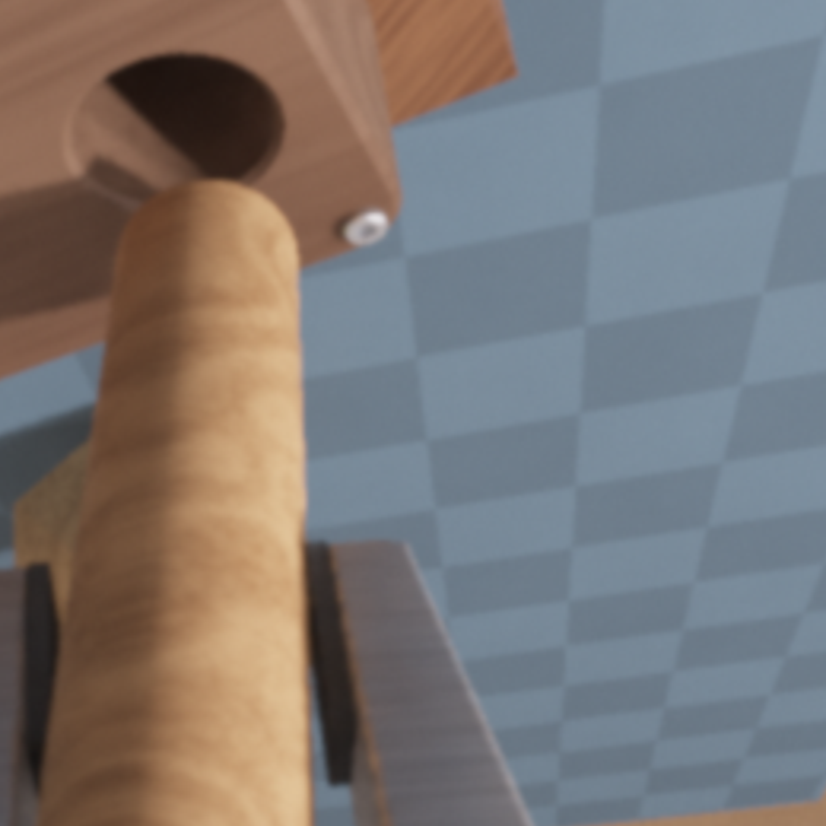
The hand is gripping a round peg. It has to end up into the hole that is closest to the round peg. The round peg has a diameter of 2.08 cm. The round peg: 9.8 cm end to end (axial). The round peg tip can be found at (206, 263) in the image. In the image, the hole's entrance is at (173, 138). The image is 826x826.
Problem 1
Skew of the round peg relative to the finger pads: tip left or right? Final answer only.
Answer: Right
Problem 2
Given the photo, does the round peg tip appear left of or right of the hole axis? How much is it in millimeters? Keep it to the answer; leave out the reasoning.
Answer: Right, 2.4 mm
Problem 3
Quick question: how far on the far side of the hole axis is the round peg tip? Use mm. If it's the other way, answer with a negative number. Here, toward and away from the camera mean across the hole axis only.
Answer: +9.7
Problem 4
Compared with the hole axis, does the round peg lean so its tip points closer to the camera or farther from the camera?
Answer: Farther
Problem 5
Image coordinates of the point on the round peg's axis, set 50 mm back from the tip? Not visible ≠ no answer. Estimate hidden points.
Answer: (190, 547)
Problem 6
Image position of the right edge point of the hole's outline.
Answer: (276, 126)
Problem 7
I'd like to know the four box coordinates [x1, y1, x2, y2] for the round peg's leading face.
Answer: [117, 180, 296, 339]
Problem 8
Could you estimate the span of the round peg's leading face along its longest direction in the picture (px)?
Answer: 179 px
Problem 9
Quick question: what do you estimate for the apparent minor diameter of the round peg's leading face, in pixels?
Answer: 159 px
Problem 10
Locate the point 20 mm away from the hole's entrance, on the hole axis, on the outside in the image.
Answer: (185, 281)
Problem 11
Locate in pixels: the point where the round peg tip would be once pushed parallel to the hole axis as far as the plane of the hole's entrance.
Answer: (199, 195)
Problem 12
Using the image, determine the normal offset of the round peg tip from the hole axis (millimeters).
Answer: 10.0 mm
